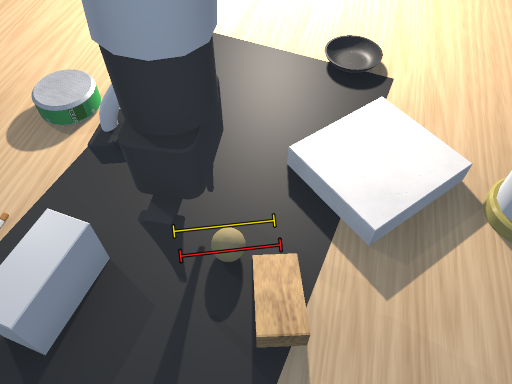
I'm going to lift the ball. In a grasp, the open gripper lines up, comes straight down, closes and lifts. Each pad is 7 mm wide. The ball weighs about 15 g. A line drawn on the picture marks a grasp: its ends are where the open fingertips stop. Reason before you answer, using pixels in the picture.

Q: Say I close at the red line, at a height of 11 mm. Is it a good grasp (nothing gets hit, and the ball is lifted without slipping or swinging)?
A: Open fingertips: (180, 256) and (280, 244)
Way in: clear.
The fingers overlap it by 25 mm from their tips.
Width at the pads: 35 mm
Once gripped, the pads press on it head-on.
Weight: about 15 g
Center of mass: (228, 244), 3 mm horizontally from the middle of where it's gripped
The pads can hold that.
Answer: Yes
